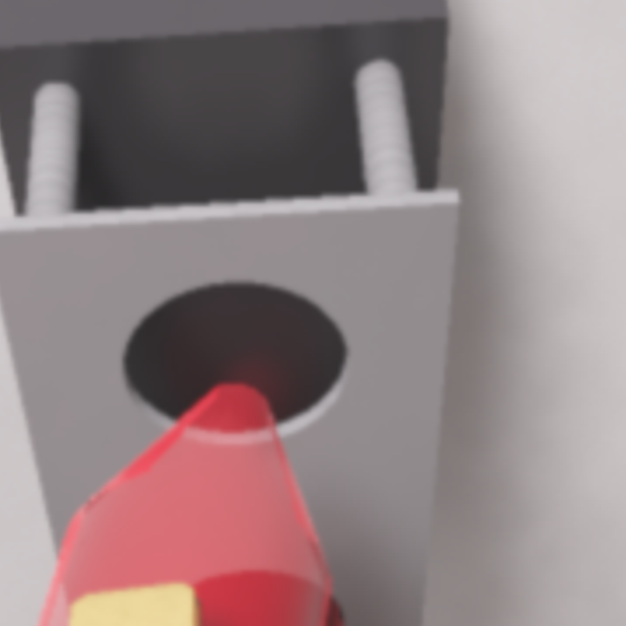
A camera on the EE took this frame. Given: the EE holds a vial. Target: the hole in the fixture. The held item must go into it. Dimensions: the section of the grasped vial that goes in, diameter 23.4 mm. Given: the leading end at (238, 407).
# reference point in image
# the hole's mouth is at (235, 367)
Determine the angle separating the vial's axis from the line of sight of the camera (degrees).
44°

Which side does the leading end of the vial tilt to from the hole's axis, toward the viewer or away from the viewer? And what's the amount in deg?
Away, 3°

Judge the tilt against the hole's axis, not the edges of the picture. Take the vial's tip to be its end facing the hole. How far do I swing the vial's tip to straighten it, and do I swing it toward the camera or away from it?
3°, toward the camera

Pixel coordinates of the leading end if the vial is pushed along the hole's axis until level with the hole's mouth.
(233, 281)

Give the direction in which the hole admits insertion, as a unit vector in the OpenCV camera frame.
[0.00, -0.81, 0.59]

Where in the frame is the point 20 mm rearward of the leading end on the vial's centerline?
(199, 563)

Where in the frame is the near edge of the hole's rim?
(232, 281)

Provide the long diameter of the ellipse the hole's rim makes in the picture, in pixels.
226 px

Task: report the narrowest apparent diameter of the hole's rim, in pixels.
162 px

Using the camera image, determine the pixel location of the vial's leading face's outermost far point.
(238, 429)

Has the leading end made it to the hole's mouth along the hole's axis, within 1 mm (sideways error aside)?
No

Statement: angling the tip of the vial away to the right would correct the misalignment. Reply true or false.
false

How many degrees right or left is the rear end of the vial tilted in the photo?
11° left.

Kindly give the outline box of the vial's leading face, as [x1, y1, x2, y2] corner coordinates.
[207, 384, 268, 429]

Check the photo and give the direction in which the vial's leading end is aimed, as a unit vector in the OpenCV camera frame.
[0.19, -0.77, 0.61]

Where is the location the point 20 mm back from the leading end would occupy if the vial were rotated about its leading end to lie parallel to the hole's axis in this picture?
(243, 573)

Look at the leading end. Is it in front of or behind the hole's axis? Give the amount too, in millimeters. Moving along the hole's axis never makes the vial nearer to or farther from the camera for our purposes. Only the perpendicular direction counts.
In front, 12.3 mm

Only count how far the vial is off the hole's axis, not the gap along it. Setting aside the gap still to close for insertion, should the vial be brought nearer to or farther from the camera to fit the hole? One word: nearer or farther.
farther
